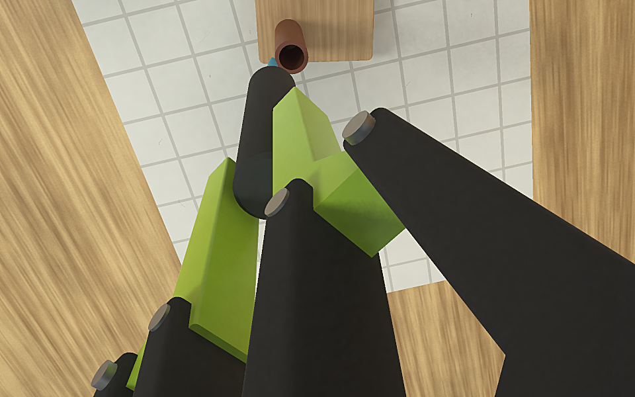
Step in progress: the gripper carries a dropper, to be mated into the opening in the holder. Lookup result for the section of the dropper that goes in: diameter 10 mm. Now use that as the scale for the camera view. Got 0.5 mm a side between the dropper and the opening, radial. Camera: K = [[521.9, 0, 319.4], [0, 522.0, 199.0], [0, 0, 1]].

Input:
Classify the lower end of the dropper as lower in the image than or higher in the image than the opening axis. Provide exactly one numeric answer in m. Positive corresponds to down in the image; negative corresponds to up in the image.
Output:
-0.0005
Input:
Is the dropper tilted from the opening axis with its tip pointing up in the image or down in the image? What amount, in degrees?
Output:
0 deg
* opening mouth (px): [291, 57]
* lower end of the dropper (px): [272, 59]
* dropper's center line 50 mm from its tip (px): [272, 93]
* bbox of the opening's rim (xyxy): [279, 44, 304, 70]
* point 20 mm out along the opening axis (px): [293, 68]
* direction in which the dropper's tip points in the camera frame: [-0.08, -0.46, 0.88]
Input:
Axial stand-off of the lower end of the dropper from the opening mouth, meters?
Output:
Hard to tell when looking along the axis: about 0.0000 to 0.0180 m. A look from the side would settle it.
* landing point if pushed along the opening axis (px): [272, 56]
